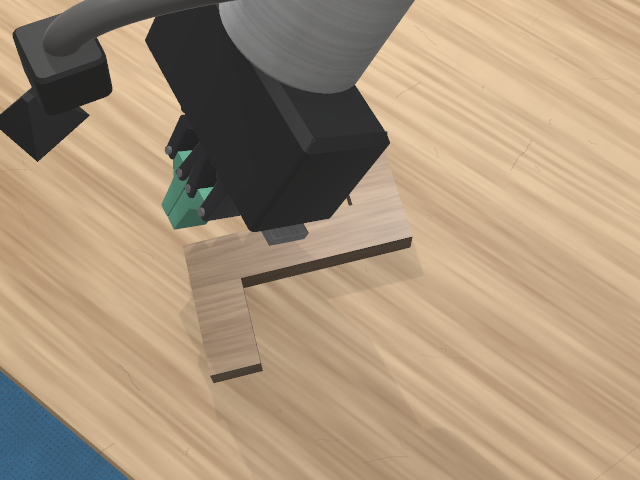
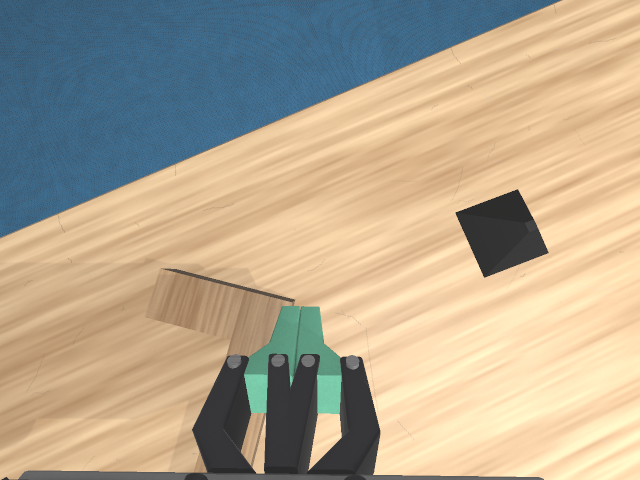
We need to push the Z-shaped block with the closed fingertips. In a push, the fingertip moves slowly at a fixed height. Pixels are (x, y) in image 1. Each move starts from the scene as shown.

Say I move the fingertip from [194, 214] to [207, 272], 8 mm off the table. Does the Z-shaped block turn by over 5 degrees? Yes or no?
Yes

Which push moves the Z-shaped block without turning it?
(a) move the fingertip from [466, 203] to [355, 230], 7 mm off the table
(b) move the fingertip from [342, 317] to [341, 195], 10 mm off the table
(a)

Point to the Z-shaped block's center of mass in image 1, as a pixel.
[298, 246]
